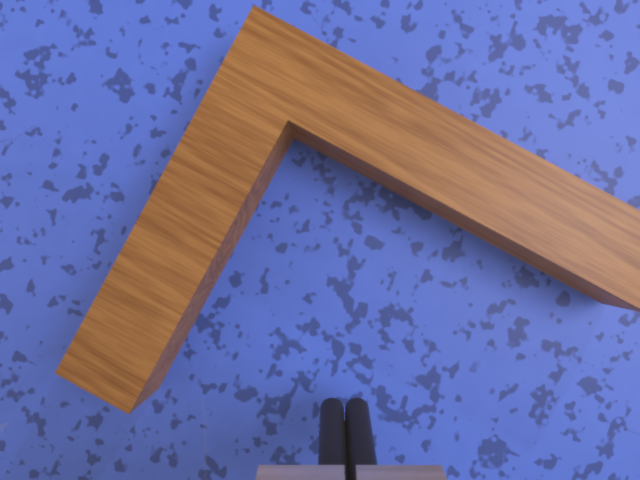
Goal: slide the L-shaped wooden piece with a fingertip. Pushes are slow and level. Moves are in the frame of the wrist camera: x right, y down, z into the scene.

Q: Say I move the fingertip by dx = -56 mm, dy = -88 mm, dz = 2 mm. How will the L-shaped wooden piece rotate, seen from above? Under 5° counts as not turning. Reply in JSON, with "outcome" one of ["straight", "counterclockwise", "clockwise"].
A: {"outcome": "clockwise"}
